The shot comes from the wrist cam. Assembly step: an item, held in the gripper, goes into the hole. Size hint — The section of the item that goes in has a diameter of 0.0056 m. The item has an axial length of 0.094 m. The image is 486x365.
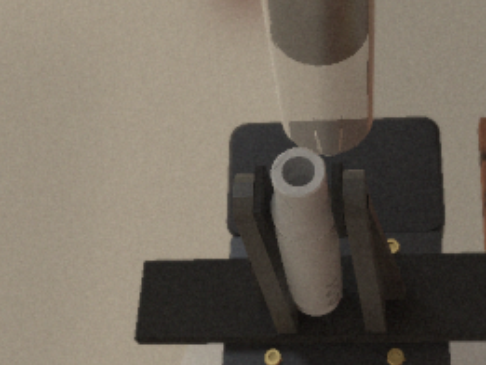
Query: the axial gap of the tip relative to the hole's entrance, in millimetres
10 mm
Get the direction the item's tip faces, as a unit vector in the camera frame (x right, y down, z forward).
[0.09, 0.53, 0.84]
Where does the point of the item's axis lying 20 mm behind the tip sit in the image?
(325, 90)
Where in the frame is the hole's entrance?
(298, 171)
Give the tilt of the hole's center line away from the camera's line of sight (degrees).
27°
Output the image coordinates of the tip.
(329, 145)
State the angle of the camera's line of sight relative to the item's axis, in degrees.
28°
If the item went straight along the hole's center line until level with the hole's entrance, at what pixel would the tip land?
(331, 169)
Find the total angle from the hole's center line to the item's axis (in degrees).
0°
